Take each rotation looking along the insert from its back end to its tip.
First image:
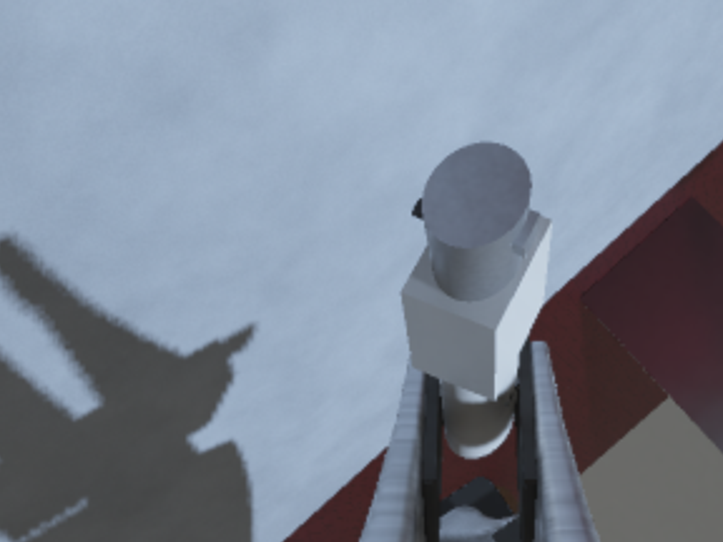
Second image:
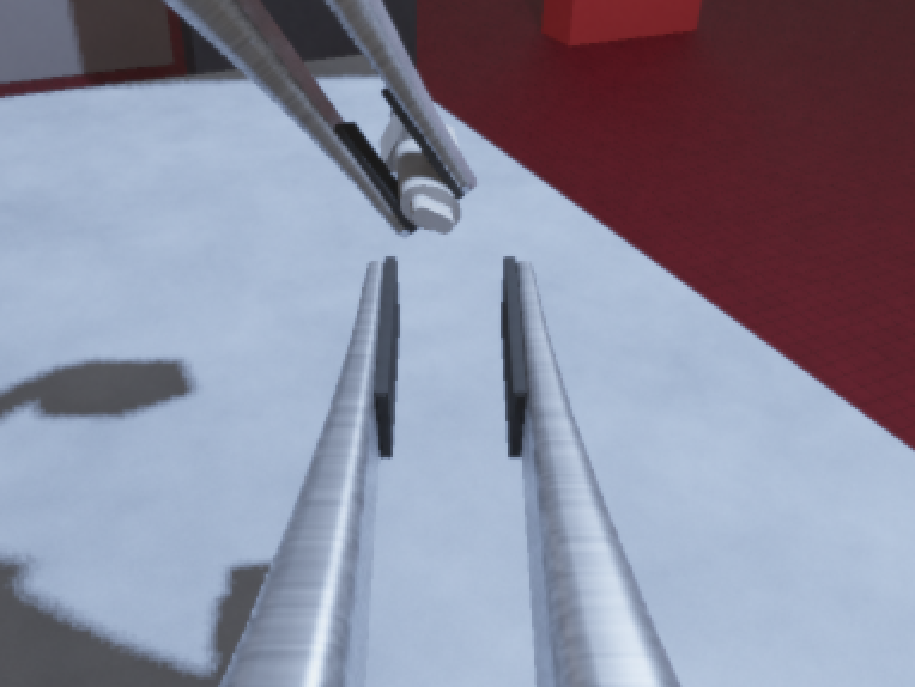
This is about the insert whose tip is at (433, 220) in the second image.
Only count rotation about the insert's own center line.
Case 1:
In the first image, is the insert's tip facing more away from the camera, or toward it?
Away

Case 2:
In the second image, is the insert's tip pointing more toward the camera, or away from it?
Toward

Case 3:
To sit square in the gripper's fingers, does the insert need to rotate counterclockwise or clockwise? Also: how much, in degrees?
Counterclockwise, 25°
